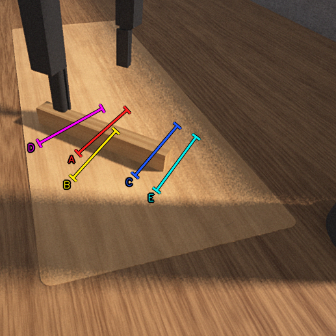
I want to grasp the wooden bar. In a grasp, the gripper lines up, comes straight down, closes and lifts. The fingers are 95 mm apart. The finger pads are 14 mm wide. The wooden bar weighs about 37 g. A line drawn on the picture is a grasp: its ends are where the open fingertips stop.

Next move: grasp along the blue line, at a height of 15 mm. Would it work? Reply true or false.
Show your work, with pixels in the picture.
Open fingertips: (135, 175) and (177, 125)
Way in: clear.
The fingers overlap it by 5 mm from their tips.
Width at the pads: 18 mm
Once gripped, the pads press on it head-on.
Weight: about 37 g
Center of mass: (100, 133), 68 mm horizontally from the middle of where it's gripped
The pads can hold that.
Answer: true
